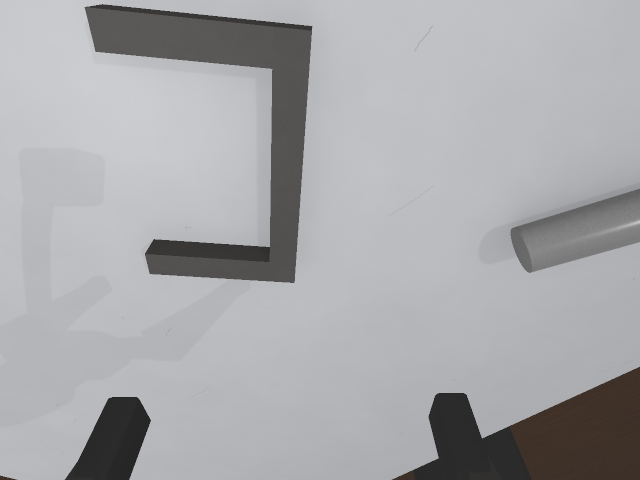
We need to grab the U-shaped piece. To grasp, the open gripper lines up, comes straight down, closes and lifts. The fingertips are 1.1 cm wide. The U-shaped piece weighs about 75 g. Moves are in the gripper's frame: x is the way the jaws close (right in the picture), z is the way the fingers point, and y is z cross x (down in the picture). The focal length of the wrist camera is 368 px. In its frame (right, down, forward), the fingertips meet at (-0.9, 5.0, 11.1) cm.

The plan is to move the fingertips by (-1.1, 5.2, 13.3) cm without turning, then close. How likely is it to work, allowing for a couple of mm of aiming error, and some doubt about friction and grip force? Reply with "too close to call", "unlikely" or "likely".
unlikely

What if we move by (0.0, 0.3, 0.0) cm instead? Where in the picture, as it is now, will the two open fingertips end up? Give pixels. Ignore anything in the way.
(148, 413) and (429, 410)

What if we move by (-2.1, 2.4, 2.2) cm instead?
(131, 387) and (353, 384)

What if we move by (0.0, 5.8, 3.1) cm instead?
(207, 412) and (393, 409)

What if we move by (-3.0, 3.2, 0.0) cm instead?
(86, 458) and (330, 455)
